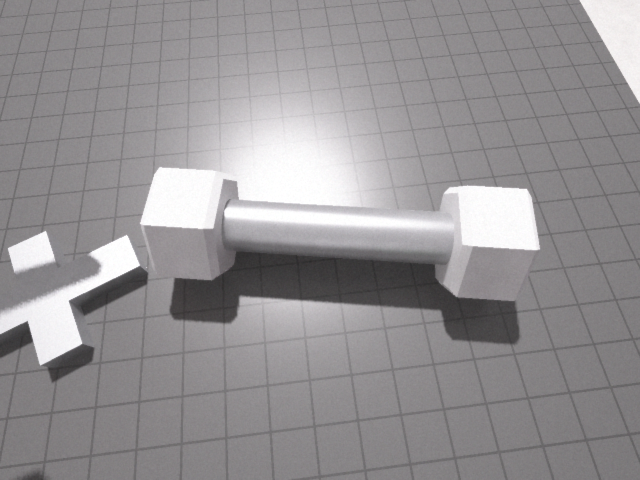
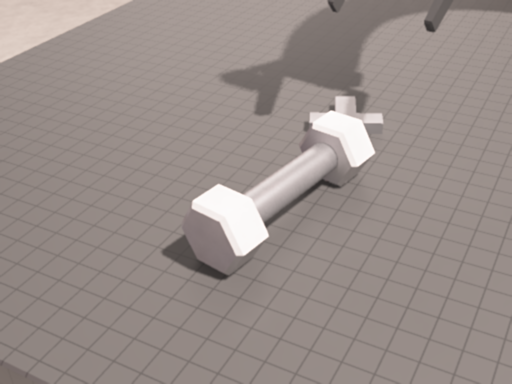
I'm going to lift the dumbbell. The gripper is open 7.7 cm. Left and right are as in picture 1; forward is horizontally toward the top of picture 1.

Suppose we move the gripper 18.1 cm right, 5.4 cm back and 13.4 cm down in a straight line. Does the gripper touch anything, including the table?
Yes.
